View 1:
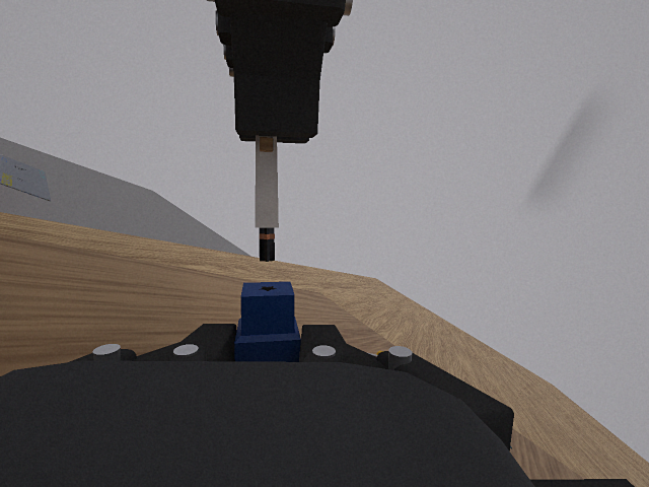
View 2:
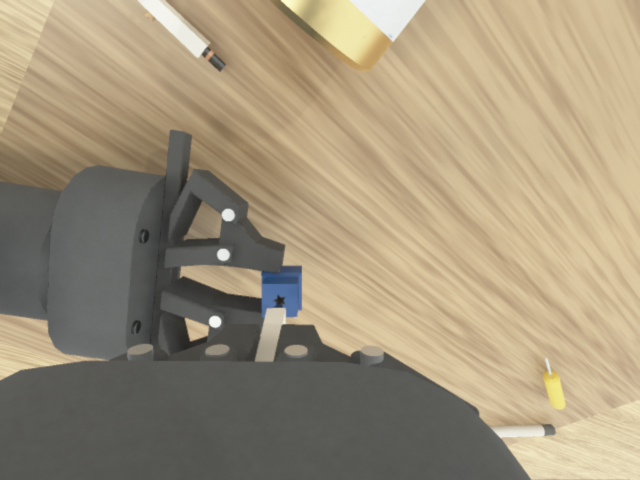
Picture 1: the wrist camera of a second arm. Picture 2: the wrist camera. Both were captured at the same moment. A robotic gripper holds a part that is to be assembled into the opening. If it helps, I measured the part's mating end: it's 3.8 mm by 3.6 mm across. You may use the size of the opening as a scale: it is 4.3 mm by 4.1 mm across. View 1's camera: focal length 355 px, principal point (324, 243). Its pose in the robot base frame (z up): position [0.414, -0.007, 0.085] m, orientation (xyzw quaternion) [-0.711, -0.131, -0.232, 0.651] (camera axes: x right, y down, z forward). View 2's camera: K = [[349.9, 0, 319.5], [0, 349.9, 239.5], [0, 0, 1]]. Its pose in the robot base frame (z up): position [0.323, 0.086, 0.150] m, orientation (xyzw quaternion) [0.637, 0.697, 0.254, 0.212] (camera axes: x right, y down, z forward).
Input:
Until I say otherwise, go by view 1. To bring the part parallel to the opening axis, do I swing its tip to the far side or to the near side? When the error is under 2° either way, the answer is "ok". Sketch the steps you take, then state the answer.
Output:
If it were straight, the part would be seen about 79° from end-on
It's seen about 79° from end-on
Its rear end leans 79 - 79 = 0°
Final answer: ok
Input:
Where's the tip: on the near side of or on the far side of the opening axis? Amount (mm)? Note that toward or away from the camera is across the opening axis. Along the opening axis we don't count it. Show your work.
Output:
View 1: tip at (266, 260), opening at (267, 288)
View 2: tip at (278, 307), opening at (279, 300)
Let g be the gap along the axis, d the offset away from view 1's camera, and s the offset to the right in view 1
s ≈ -0.1 mm
In view 1 it looks 7.0 mm out along the axis: 0.96 g + 0.27 d = 7.0
In view 2 it looks -0.1 mm across the axis (right is positive): 0.98 d + 0.18 s = -0.1
Solving: g = 7.3 mm, d = -0.1 mm
Final answer: Near side, 0.1 mm
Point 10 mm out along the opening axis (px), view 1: (267, 250)
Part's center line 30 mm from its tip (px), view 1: (266, 138)
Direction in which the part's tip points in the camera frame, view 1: [-0.02, 0.99, 0.14]
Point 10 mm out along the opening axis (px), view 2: (277, 310)
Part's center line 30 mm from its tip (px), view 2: (270, 347)
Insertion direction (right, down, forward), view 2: [-0.04, -0.16, 0.99]
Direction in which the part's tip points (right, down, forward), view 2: [-0.05, -0.16, 0.99]
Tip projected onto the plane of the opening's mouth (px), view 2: (279, 300)
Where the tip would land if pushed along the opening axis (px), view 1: (267, 288)
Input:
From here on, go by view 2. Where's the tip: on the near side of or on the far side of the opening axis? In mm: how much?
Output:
Near side, 0.1 mm
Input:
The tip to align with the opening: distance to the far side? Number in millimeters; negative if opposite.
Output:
0.1
